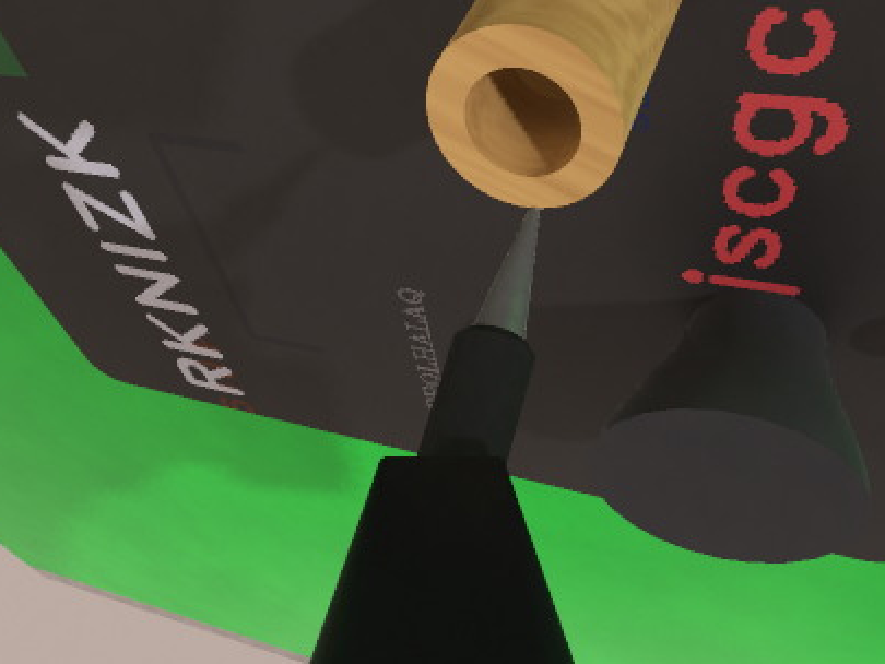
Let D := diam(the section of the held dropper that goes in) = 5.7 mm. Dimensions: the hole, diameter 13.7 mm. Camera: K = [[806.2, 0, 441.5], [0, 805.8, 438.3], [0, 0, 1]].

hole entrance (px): [521, 125]
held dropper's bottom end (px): [534, 208]
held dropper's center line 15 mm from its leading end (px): [497, 336]
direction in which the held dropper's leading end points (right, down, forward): [0.28, -0.93, 0.23]
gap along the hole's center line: 10 mm
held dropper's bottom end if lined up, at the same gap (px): [491, 185]
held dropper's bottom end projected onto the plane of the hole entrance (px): [562, 147]

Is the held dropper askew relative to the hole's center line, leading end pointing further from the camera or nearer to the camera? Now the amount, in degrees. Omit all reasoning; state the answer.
15° nearer

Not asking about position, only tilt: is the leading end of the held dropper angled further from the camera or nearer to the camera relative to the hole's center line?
nearer

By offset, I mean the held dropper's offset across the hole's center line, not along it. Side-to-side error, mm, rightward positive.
5 mm

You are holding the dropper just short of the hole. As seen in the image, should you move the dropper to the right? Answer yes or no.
No

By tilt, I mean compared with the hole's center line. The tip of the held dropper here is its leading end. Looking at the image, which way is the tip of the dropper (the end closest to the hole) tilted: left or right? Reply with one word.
left

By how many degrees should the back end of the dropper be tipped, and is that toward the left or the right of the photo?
8°, toward the left.
